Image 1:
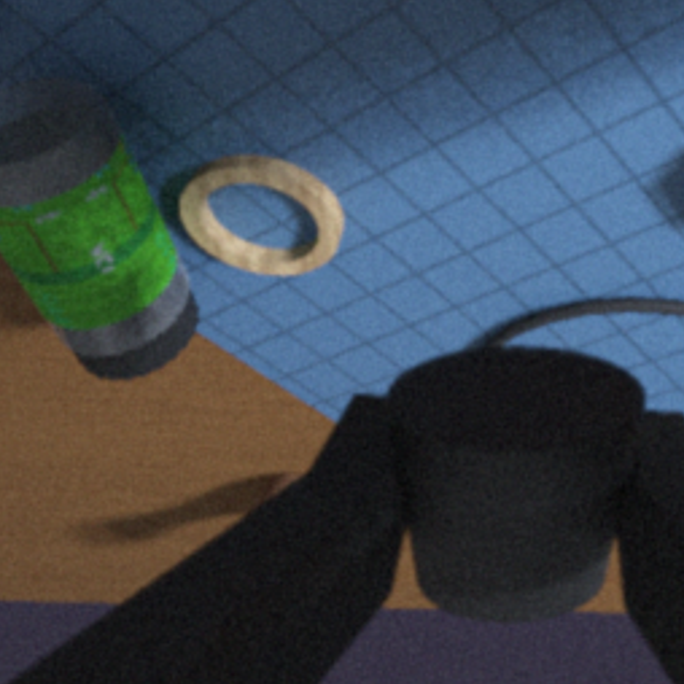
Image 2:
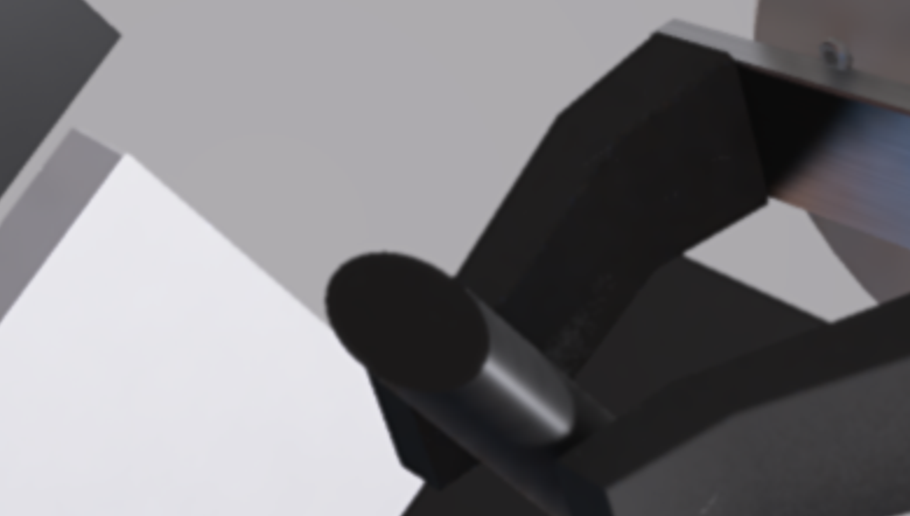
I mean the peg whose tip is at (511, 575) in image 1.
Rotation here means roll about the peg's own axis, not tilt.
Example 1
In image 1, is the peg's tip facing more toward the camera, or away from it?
away
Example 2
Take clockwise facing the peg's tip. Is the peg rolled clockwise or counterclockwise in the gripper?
clockwise
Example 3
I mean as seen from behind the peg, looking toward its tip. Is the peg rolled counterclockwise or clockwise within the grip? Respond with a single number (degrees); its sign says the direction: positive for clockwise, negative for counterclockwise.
-3
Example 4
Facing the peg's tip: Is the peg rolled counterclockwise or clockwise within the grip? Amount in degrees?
clockwise, 3 deg
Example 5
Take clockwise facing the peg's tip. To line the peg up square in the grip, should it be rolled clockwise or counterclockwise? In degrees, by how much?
counterclockwise, 3 deg
